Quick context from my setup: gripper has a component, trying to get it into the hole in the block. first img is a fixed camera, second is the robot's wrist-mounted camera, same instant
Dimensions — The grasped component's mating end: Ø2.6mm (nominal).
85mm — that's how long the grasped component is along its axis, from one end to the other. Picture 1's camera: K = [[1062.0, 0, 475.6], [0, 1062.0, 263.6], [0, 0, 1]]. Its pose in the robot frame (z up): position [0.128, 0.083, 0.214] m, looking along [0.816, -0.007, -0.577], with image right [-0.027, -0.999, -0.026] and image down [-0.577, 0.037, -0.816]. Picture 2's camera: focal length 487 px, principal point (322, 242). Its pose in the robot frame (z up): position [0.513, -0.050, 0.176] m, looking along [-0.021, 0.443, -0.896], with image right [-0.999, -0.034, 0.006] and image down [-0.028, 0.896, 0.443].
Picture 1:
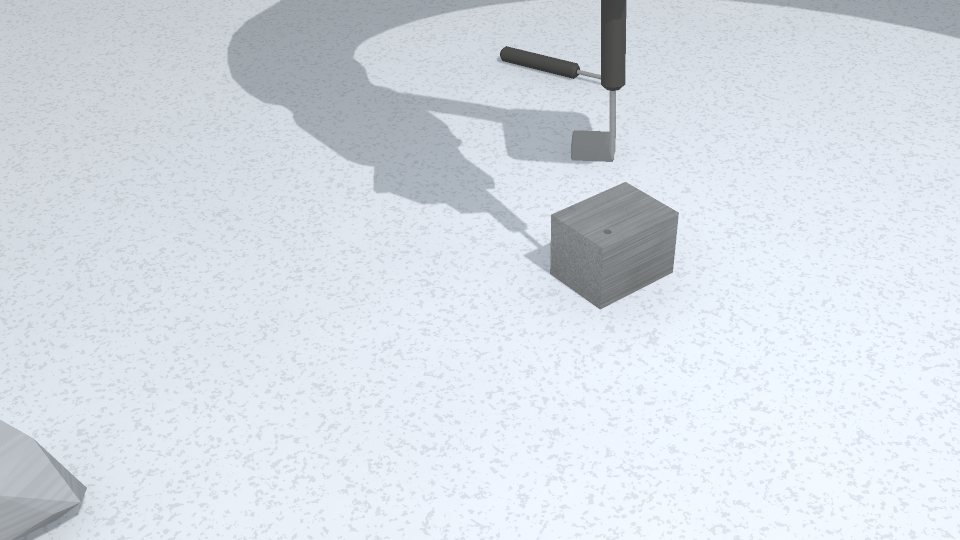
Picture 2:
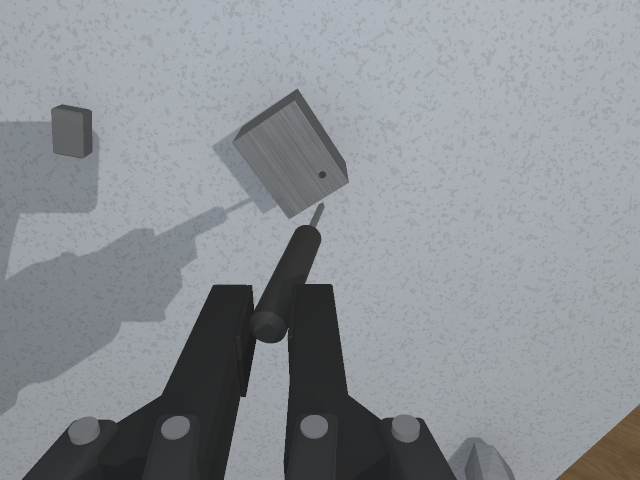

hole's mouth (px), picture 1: (607, 231)
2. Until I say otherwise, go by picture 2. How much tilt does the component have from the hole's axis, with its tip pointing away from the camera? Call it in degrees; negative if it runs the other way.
0
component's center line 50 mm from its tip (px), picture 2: (296, 263)
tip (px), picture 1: (612, 159)
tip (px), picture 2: (322, 202)
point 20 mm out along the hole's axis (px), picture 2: (322, 189)
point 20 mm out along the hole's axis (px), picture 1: (609, 192)
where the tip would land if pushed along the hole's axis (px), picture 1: (608, 231)
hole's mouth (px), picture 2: (322, 174)
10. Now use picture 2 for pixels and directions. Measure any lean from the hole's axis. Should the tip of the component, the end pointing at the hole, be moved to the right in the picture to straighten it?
No
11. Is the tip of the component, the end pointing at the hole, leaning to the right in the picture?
Yes
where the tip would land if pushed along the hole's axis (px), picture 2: (322, 174)
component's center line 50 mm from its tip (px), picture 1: (613, 39)
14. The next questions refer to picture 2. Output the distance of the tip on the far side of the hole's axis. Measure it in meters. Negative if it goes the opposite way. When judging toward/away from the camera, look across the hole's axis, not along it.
0.000
